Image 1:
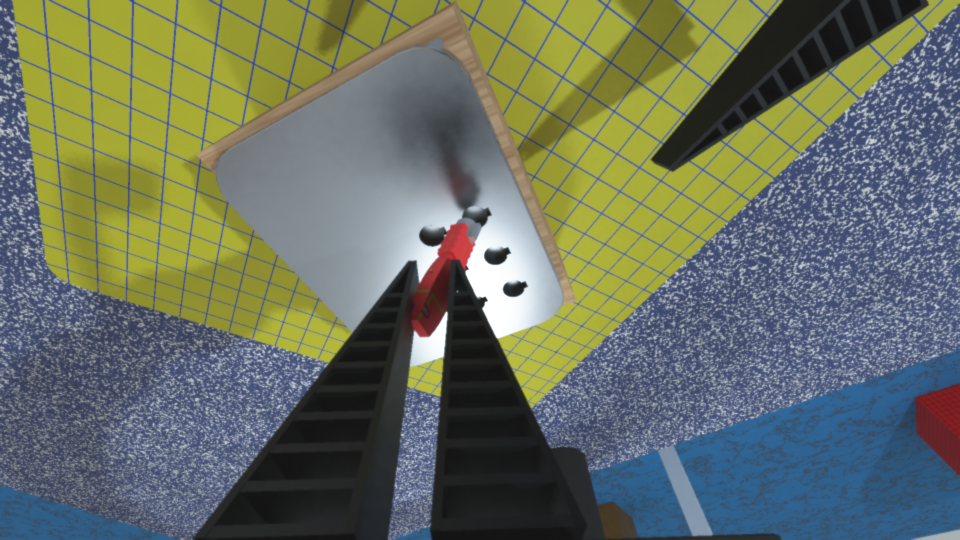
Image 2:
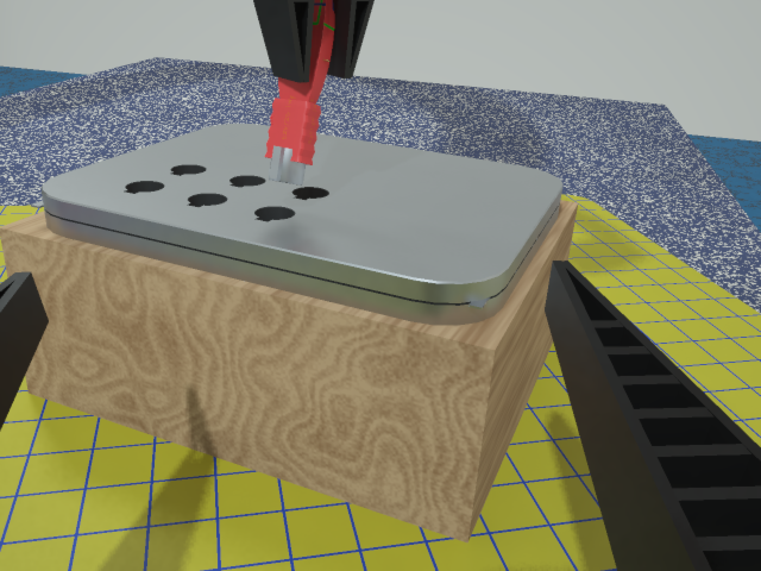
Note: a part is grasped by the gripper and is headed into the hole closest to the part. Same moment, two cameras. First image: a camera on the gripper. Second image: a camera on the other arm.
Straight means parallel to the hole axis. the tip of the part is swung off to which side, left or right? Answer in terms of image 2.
left
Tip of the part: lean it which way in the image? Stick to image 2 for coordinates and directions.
Right
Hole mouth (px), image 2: [274, 212]
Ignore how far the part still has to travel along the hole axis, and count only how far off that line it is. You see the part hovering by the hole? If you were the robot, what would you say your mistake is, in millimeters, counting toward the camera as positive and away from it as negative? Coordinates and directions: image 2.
-1.4 mm
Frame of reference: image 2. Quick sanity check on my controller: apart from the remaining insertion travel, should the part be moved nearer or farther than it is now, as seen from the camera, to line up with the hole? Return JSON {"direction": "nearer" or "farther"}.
{"direction": "nearer"}
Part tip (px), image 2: [285, 182]
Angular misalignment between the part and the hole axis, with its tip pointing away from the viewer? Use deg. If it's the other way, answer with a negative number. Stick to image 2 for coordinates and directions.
-18
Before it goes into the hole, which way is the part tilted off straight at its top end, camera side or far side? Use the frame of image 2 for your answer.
Far side
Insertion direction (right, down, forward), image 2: [-0.06, 0.90, 0.42]
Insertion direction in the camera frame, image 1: [-0.03, -0.60, 0.80]
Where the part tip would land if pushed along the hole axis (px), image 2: [285, 211]
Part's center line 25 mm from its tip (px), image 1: [446, 270]
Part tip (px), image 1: [467, 226]
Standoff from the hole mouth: 7.9 mm
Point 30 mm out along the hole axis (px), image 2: [274, 98]
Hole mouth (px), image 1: [475, 217]
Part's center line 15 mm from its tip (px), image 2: [294, 125]
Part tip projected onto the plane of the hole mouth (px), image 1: [467, 216]
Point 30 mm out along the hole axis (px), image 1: [476, 259]
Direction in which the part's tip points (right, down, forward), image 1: [0.28, -0.70, 0.66]
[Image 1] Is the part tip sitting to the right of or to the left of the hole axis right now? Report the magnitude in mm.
3.1 mm left
